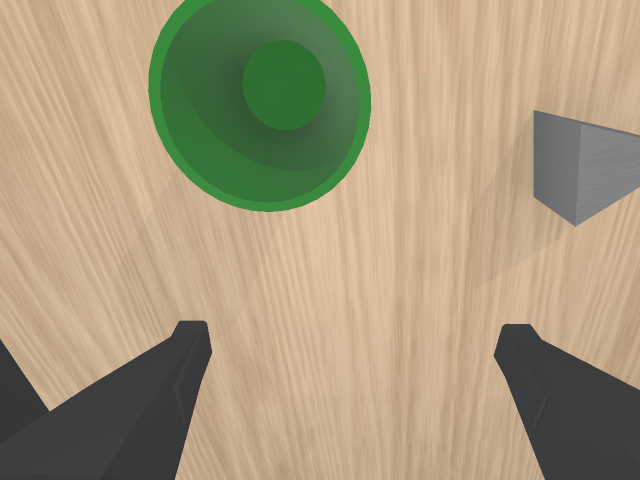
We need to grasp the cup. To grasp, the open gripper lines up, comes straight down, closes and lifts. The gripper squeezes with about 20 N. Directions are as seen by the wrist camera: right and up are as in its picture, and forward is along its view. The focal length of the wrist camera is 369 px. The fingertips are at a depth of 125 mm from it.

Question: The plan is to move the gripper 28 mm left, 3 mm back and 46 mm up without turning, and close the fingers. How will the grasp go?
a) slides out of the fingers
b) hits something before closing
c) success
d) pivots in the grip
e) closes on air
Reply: e
